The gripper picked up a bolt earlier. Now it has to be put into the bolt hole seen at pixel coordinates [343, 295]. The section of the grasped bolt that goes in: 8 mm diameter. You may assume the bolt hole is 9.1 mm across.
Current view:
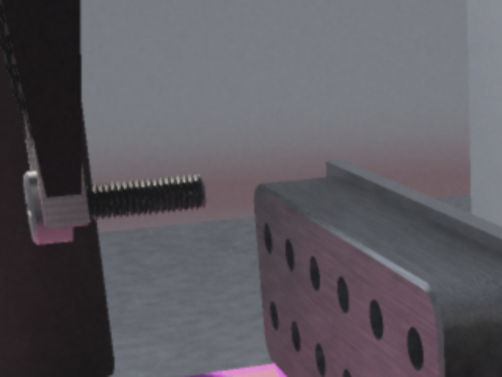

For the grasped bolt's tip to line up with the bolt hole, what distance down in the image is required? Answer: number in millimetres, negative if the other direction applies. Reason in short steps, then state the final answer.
Leading end at x=202, y=191, bolt hole at x=343, y=295
Gap along the axis ≈ 31.2 mm
Pushed straight in, it lands at x=336, y=177
Its miss has a component of 117.0 px up in the image
Scale that way ≈ 4.31 px/mm
Offset = 117.0 / 4.31 = 27.1 mm
So: 27.1
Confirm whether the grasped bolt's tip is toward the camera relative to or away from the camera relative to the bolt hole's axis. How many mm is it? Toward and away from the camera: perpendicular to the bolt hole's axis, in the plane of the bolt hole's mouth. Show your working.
Leading end at x=202, y=191, bolt hole at x=343, y=295
Gap along the axis ≈ 31.2 mm
Pushed straight in, it lands at x=336, y=177
Its miss has a component of 8.2 px toward the camera
Scale that way ≈ 1.24 px/mm
Offset = 8.2 / 1.24 = 6.6 mm
So: 6.6 mm toward
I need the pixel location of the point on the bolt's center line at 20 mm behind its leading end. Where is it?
x=110, y=200
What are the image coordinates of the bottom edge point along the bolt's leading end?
x=204, y=208
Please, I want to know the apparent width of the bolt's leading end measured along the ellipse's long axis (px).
35
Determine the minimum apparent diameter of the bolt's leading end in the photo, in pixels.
6
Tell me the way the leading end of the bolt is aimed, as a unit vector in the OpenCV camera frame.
[0.93, -0.15, 0.34]
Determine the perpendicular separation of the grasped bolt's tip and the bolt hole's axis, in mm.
28.0
